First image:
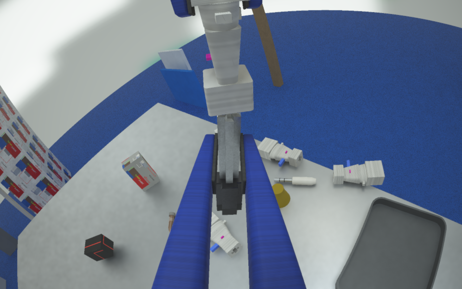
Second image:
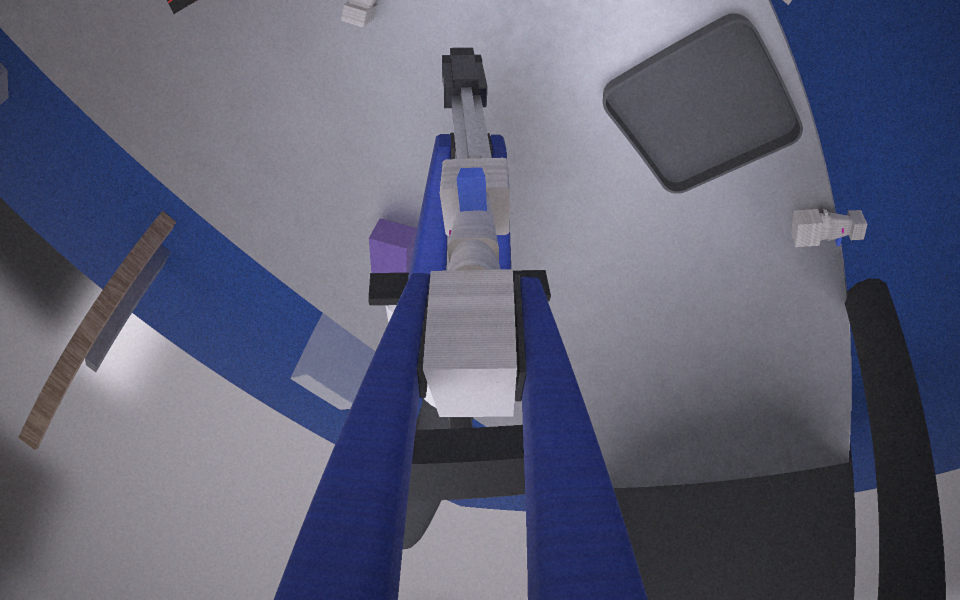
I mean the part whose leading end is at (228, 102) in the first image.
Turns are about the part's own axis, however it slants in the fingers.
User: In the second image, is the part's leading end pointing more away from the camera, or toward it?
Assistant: away

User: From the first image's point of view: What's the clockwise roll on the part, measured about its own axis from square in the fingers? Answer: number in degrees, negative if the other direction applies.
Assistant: -4
